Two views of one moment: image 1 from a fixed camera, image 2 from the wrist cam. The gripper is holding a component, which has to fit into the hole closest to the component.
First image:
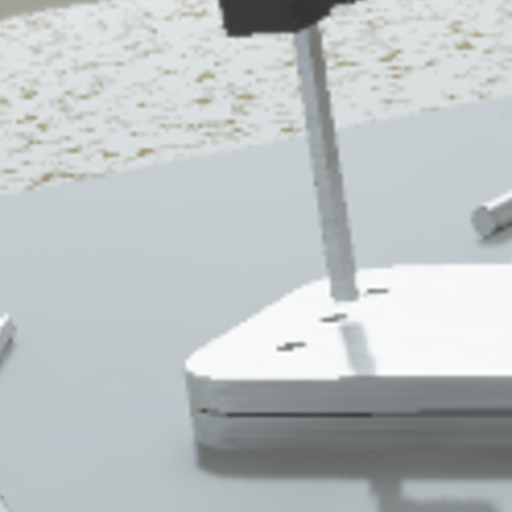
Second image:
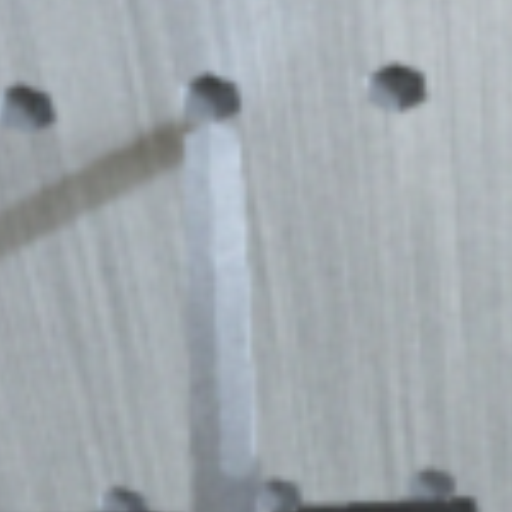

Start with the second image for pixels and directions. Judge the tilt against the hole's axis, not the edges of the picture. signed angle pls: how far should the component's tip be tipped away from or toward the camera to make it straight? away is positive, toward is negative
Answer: -3°

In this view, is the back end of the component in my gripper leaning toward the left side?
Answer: No

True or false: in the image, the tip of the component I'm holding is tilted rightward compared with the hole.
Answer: False

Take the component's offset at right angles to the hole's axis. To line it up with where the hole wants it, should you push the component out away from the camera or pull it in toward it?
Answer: Pull in

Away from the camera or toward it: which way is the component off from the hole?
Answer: away

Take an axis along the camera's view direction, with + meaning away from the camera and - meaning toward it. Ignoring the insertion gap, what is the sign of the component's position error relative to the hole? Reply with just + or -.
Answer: +
